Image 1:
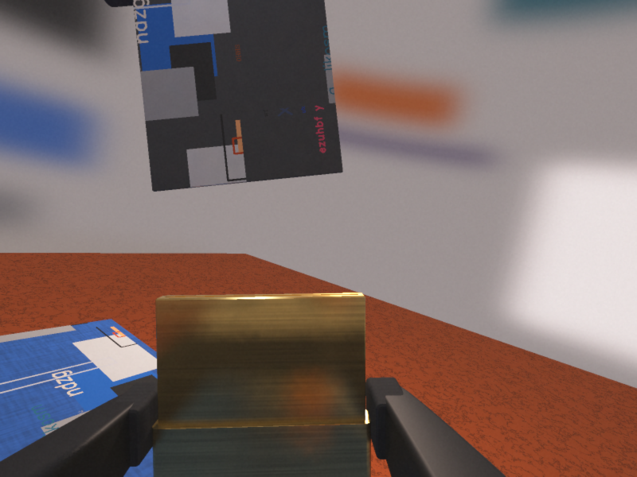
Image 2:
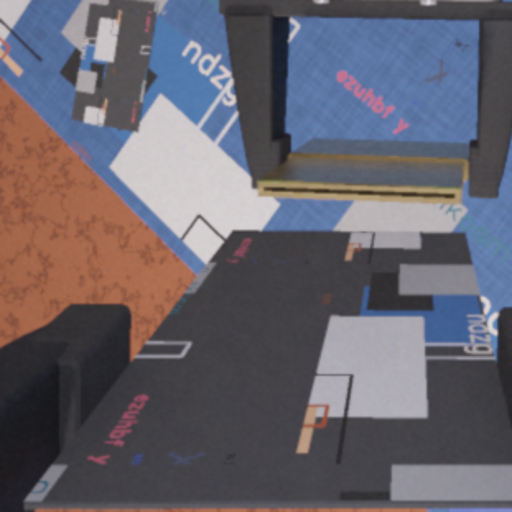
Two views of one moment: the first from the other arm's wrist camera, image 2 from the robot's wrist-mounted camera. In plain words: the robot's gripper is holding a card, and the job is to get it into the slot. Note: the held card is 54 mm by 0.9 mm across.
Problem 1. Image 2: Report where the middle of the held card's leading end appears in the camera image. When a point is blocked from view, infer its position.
[349, 232]
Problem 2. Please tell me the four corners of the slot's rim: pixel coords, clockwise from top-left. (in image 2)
[266, 186], [451, 193], [451, 198], [266, 191]
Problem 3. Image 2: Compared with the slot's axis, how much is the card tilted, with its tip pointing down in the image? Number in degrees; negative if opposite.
-3
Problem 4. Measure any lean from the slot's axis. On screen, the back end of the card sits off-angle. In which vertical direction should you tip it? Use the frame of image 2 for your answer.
Up
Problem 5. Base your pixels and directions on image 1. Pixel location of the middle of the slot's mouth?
[262, 295]
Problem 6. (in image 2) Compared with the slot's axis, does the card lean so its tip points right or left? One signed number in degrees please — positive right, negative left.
-6
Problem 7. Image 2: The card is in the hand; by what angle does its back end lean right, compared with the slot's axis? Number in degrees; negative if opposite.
+6
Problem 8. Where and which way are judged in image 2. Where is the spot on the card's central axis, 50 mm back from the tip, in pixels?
[321, 339]
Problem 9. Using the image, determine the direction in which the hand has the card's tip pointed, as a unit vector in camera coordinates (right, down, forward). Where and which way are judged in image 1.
[0.11, 0.99, -0.01]
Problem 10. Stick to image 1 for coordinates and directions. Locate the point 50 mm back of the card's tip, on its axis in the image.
[230, 8]
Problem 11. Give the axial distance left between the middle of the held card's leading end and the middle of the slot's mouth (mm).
32.3 mm
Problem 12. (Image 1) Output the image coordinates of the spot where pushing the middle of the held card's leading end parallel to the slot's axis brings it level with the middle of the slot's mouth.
[250, 294]
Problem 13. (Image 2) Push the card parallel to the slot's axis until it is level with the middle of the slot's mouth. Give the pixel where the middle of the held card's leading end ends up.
[371, 198]
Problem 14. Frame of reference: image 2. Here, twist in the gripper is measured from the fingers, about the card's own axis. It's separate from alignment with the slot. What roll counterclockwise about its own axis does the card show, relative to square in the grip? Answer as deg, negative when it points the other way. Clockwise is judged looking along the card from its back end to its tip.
0
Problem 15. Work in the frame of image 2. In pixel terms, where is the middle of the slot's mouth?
[358, 192]
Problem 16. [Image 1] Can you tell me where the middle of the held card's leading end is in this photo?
[248, 181]
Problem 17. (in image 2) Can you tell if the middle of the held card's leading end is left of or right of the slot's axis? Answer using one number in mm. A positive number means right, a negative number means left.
+3.6
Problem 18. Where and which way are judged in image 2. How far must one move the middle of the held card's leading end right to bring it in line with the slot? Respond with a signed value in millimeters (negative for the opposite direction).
-3.6
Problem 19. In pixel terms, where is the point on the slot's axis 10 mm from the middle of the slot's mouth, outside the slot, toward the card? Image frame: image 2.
[351, 201]
